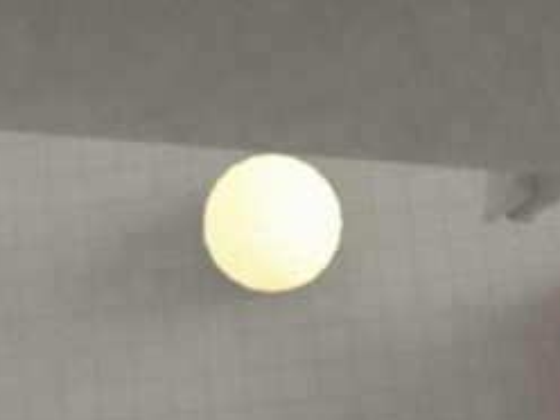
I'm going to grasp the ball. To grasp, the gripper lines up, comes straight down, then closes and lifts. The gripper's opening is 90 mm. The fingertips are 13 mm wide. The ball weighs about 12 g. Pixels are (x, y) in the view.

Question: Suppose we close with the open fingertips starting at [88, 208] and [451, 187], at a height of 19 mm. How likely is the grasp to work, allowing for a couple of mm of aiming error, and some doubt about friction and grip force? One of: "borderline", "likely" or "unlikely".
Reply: likely
